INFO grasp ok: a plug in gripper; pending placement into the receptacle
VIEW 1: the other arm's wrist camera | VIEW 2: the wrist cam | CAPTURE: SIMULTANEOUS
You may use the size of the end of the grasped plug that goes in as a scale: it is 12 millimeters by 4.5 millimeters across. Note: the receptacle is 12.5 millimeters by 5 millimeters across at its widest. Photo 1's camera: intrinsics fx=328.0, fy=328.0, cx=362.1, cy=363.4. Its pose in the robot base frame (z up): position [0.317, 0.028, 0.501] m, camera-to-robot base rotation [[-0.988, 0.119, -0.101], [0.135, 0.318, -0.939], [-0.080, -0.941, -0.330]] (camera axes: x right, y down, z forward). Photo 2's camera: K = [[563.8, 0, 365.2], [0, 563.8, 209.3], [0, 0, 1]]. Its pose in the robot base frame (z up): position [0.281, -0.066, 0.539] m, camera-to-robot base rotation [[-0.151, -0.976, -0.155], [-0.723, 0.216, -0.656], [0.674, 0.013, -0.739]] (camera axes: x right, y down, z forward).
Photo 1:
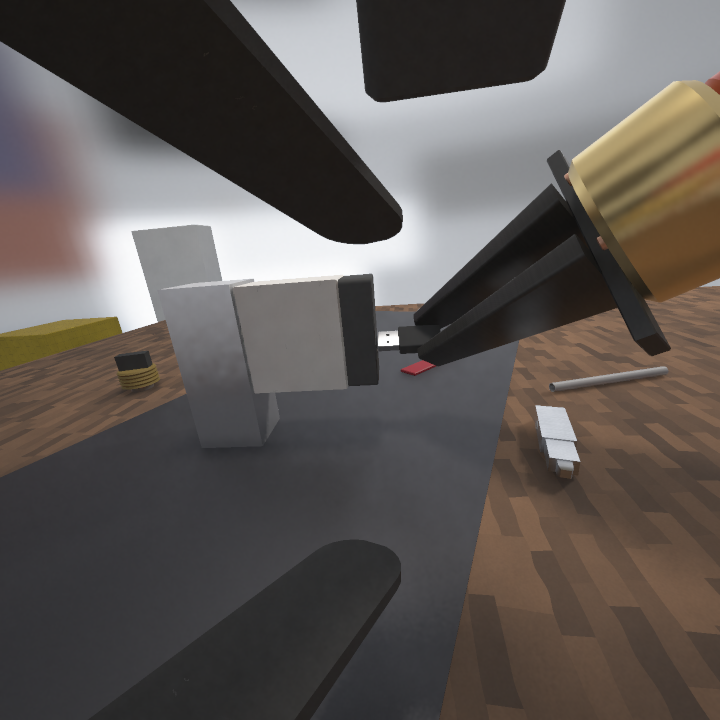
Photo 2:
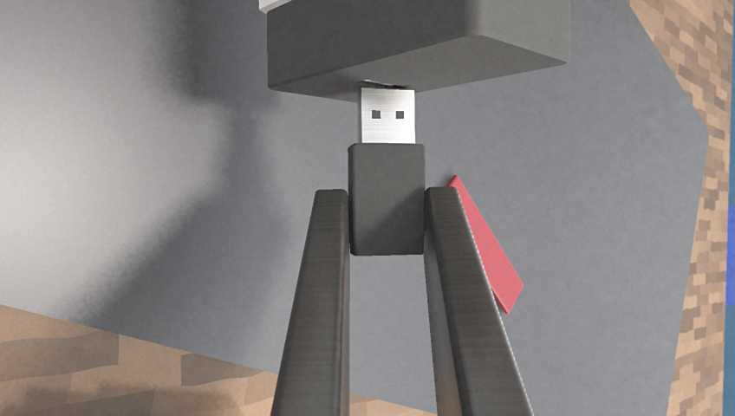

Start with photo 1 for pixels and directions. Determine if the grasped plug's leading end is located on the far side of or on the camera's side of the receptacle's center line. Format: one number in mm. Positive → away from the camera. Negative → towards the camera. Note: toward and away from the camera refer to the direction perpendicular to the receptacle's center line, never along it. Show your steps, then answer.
Photo 1: leading end at [378, 341], receptacle at [376, 342]
Photo 2: leading end at [385, 90], receptacle at [379, 85]
Let g be the gap along the axis, d the offset away from photo 1's camera, and s the offset downward in photo 1
s ≈ -0.5 mm
In photo 1 it looks 0.9 mm out along the axis: 1.0 g + 0.04 d = 0.9
In photo 2 it looks 1.3 mm across the axis (right is positive): 0.51 d - 0.86 s = 1.3
Solving: g = 0.8 mm, d = 1.7 mm
So: 1.7

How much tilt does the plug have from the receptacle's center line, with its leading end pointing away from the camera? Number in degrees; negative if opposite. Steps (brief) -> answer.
If it were straight, the plug would be seen about 88° from end-on
It's seen about 88° from end-on
Its tail end leans 88 - 88 = 0°
So: 0

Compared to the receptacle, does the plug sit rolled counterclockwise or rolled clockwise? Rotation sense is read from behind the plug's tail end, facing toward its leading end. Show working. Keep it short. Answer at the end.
Across its leading end, its midline runs from [378, 334] to [378, 349]
Matched to the receptacle, that would run from [378, 338] to [378, 344]
So it's rolled about 31° counterclockwise
So: counterclockwise

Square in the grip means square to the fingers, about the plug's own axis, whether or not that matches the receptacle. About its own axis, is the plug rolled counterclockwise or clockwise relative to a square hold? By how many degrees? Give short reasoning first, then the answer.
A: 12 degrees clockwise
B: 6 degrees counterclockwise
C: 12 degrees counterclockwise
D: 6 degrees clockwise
Across its leading end, its midline runs from [378, 334] to [378, 349]
Square in the fingers, that would run from [378, 332] to [378, 350]
So it's rolled about 12° clockwise
So: A
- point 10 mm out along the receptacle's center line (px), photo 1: [394, 341]
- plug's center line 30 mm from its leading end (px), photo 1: [429, 338]
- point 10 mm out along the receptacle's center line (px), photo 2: [380, 131]
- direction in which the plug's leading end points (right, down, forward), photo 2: [0.00, -1.00, -0.02]
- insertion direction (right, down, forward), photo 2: [0.00, -1.00, -0.02]
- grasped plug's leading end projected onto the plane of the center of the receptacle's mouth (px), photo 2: [385, 86]
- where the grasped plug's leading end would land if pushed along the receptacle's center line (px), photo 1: [376, 341]
